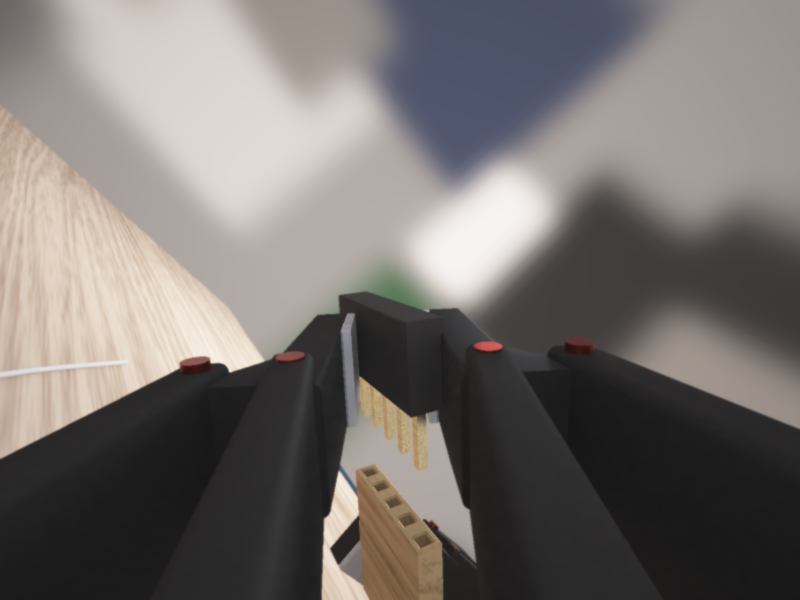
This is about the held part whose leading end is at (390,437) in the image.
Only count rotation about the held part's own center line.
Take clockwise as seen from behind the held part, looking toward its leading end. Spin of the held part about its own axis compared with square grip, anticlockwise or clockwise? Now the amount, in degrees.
25.2 deg anticlockwise
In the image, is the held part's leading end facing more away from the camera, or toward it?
Away
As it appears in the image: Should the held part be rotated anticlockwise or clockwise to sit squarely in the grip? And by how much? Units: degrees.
25.2 deg clockwise
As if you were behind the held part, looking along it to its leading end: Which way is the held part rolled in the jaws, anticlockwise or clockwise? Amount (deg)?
25.2 deg anticlockwise
